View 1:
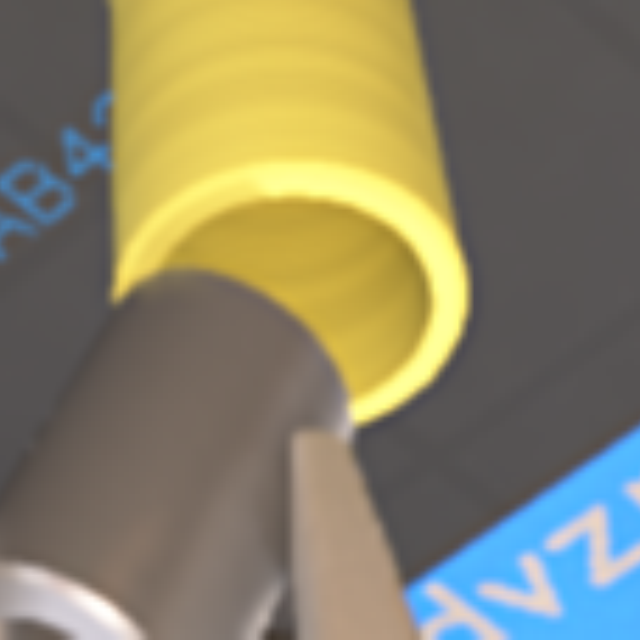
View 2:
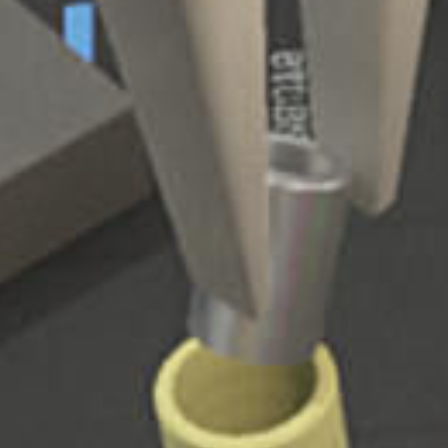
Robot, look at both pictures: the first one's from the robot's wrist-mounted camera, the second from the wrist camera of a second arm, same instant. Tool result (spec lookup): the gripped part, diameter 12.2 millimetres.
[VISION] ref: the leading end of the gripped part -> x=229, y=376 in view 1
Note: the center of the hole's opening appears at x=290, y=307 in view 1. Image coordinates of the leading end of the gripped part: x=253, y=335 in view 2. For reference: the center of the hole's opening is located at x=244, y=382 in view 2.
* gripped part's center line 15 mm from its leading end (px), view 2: x=281, y=183
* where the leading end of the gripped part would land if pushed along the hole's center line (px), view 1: x=226, y=328
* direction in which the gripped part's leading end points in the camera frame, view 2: [-0.19, 0.83, 0.52]
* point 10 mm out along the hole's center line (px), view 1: x=309, y=485
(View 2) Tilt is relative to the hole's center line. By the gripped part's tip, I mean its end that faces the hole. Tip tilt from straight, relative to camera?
19° toward the camera.
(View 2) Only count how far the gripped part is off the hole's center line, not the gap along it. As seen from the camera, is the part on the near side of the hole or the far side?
far
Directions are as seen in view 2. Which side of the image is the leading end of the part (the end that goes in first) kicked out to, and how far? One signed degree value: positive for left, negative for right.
19°
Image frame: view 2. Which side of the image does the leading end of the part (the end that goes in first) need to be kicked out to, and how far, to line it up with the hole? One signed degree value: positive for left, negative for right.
-19°
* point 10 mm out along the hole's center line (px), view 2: x=230, y=304
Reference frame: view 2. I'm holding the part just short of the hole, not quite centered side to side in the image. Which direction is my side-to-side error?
Rightward.
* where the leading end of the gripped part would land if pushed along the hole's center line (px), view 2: x=257, y=357
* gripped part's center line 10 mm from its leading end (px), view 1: x=137, y=546
